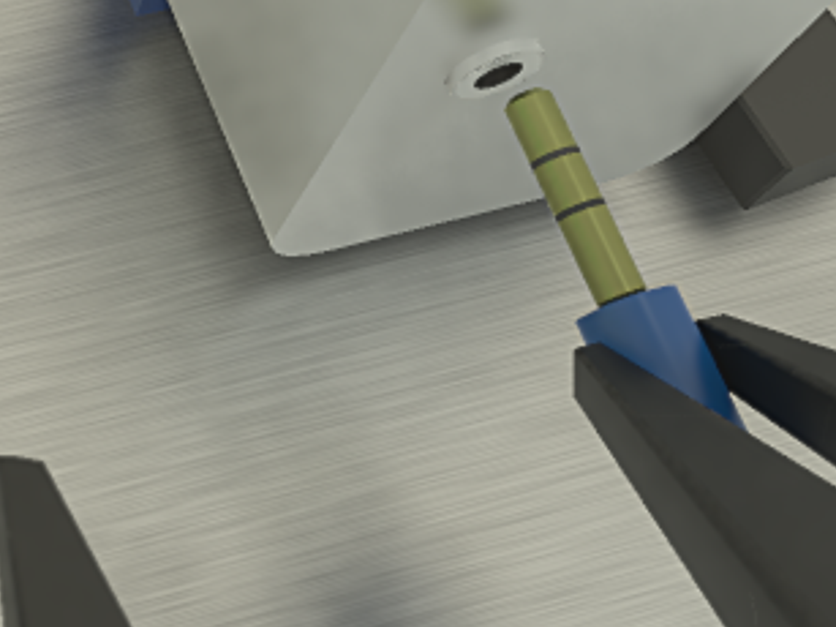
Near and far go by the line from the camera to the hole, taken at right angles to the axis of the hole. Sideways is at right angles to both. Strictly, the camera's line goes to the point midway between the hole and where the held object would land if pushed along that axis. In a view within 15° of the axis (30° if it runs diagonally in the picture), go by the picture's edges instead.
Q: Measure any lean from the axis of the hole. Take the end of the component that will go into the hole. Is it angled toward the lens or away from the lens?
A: Toward the lens

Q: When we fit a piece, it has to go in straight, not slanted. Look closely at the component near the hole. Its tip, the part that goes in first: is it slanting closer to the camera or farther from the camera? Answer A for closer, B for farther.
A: A

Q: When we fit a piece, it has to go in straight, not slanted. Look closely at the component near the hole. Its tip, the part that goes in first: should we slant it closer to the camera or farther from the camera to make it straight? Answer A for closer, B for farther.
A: B

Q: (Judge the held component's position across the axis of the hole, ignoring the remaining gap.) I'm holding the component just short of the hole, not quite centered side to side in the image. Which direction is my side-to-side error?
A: Rightward.

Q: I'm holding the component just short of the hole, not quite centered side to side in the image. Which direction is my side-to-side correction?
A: Leftward.
